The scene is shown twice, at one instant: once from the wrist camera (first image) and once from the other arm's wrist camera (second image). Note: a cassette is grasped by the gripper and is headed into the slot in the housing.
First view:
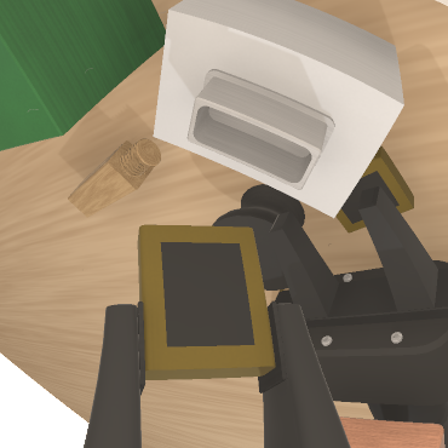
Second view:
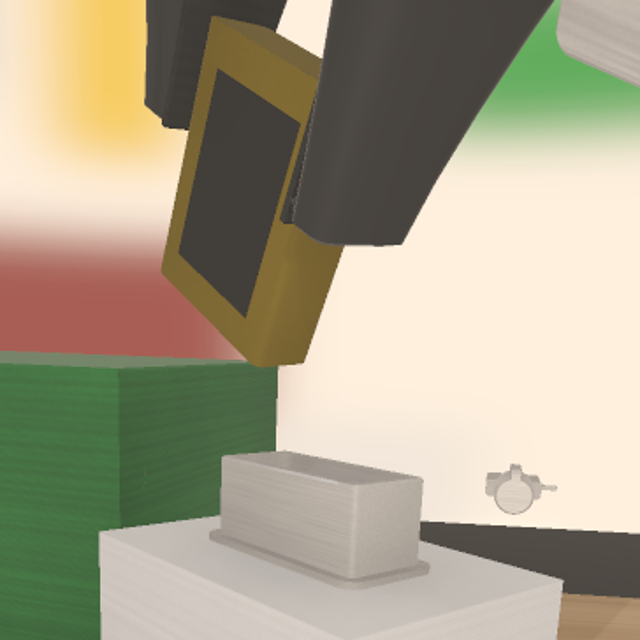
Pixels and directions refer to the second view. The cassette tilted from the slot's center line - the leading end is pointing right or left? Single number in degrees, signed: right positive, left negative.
-15
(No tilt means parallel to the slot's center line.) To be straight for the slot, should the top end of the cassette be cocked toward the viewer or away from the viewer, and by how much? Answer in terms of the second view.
Away from the viewer, 26°
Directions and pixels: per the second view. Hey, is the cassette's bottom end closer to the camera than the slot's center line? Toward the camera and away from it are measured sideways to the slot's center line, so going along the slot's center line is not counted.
Yes
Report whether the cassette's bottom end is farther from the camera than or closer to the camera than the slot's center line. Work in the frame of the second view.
Closer
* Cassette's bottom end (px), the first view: (195, 236)
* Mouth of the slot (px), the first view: (250, 144)
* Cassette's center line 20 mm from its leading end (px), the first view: (203, 307)
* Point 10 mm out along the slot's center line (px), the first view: (240, 165)
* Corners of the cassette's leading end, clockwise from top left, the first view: (139, 224), (254, 227), (243, 247), (137, 245)
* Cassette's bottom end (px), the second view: (229, 314)
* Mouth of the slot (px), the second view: (316, 465)
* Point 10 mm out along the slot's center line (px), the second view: (318, 406)
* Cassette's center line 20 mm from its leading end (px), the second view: (264, 183)
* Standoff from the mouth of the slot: 24.2 mm
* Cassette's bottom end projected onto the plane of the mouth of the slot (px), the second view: (226, 470)
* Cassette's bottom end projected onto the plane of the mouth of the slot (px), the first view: (225, 180)
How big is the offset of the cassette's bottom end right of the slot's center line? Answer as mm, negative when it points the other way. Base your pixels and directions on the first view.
-1.6
